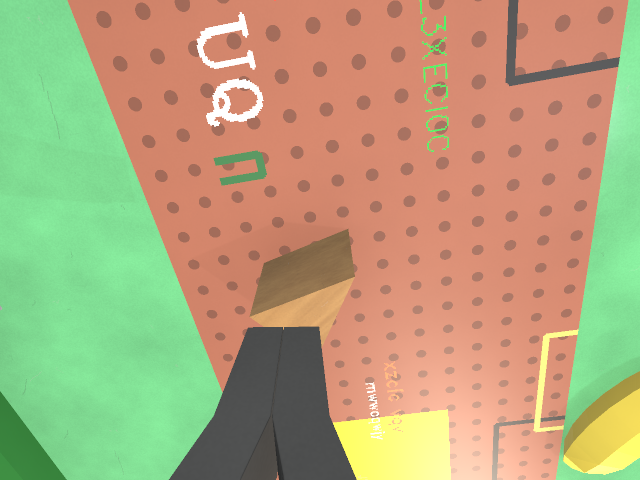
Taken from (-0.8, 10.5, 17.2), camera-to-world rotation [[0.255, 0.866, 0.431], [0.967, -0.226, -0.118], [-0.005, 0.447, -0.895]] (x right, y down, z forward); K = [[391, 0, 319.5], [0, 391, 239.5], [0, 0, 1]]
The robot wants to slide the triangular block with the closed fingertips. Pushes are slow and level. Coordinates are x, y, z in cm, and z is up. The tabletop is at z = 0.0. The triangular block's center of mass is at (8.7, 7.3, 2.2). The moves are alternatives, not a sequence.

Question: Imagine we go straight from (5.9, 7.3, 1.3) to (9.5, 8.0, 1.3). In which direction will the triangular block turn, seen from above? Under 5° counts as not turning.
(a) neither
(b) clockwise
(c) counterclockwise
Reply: b

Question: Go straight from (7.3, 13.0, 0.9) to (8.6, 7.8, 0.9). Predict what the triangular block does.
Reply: It slides, and turns counterclockwise by about 20° (seen from above).
